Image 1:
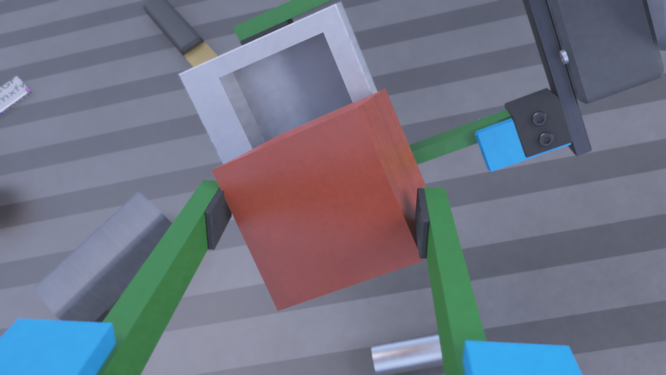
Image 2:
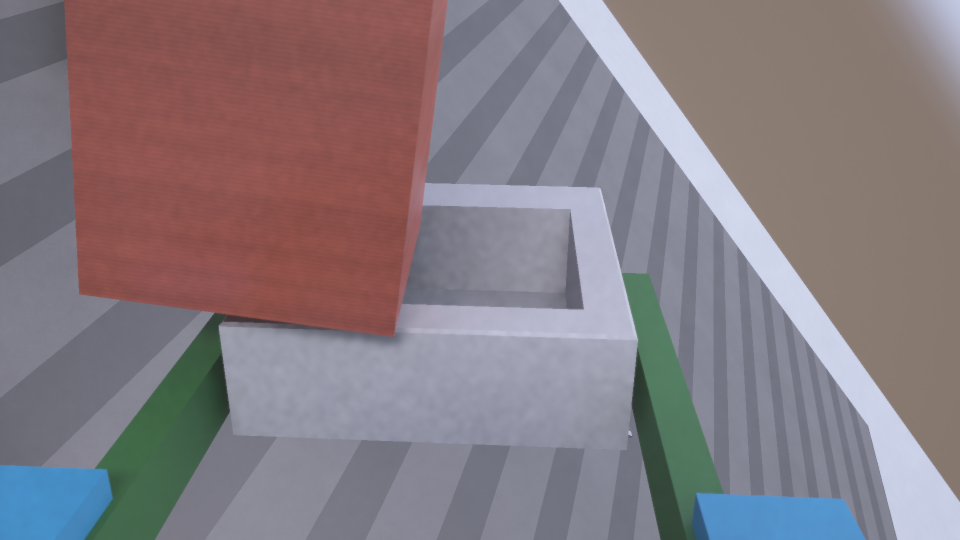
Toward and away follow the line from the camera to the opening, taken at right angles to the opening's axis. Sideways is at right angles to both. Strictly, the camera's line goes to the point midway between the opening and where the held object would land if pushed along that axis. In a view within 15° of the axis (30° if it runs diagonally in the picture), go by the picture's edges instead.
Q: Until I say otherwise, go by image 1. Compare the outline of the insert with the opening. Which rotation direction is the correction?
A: Clockwise
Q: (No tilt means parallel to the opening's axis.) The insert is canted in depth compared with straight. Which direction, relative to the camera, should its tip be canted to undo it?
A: Toward the camera
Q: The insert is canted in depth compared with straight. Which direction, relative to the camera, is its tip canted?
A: Away from the camera
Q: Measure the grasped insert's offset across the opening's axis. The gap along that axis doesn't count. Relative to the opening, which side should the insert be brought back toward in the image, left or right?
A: Left
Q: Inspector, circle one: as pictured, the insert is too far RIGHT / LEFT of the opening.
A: Right
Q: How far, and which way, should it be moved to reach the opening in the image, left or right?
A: 28.9 mm left
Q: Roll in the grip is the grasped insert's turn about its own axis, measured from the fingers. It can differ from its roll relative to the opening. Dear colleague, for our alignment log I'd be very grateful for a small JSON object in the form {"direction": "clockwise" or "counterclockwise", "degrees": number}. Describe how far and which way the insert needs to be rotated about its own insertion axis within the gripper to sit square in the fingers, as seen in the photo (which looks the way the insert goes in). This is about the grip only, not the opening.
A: {"direction": "clockwise", "degrees": 25.2}
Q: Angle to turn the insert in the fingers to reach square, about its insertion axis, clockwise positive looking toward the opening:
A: +25.2°
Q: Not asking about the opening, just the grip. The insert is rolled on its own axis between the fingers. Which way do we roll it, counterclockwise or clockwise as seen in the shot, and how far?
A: Clockwise, 25.2°
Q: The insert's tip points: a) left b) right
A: b
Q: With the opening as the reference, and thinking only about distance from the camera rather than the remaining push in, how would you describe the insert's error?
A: Further from the camera than the target
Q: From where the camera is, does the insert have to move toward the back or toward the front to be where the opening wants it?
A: front
